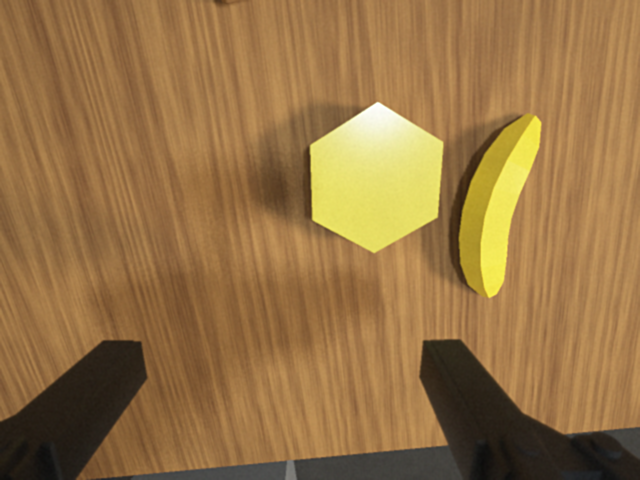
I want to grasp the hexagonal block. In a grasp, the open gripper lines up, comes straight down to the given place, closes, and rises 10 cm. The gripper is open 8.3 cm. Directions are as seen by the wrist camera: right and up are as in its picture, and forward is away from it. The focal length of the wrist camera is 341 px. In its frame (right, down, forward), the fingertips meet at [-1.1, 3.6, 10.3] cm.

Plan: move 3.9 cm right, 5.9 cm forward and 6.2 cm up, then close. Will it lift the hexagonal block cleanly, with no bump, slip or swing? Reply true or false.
false

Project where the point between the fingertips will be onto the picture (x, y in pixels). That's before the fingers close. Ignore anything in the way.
[379, 185]

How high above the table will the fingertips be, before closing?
3.3 cm

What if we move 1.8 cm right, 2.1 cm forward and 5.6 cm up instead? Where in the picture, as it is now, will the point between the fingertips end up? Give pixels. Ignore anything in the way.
[339, 183]

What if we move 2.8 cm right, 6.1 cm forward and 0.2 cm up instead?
[355, 310]

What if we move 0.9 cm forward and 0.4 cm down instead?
[286, 362]

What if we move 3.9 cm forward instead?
[293, 326]

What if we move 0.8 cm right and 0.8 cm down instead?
[311, 383]

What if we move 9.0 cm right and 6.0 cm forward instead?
[484, 315]

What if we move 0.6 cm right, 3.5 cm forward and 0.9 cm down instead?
[308, 350]

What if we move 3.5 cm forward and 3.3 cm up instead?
[292, 247]
